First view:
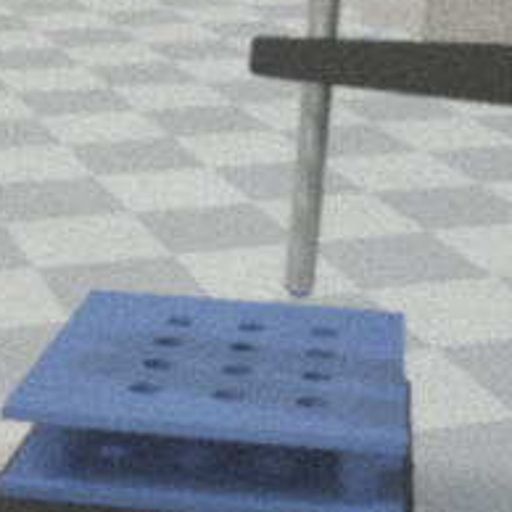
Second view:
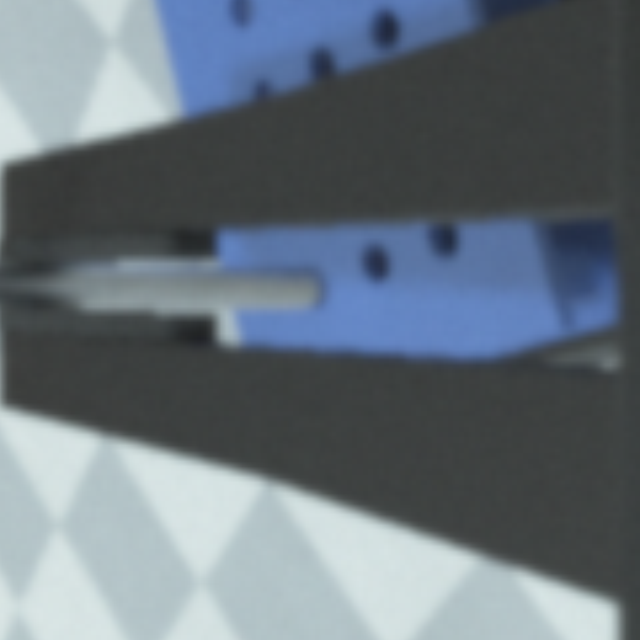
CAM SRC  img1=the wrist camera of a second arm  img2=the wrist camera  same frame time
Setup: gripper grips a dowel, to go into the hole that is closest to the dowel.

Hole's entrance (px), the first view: [313, 402]
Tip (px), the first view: [298, 298]
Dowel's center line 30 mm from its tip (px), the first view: [320, 58]
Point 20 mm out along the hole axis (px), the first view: [321, 250]
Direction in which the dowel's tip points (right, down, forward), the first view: [-0.09, 1.00, 0.05]
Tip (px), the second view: [316, 288]
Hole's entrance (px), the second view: [442, 237]
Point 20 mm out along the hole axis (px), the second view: [276, 262]
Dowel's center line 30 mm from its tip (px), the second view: [41, 285]
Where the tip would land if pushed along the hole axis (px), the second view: [433, 269]
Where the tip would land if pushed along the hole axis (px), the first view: [292, 407]

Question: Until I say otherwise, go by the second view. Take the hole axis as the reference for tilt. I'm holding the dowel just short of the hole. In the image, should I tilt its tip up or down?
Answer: Up

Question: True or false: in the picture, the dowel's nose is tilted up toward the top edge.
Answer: False

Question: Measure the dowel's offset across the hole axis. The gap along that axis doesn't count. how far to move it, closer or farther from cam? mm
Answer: closer, 2.2 mm

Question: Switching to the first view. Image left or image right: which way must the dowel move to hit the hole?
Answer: Image right

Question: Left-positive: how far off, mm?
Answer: 2.6 mm

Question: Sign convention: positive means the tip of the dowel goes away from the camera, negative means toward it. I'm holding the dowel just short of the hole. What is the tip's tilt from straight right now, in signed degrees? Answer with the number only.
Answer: -8

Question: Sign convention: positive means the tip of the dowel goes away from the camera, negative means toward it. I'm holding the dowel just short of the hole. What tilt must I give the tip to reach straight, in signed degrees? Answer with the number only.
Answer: 8
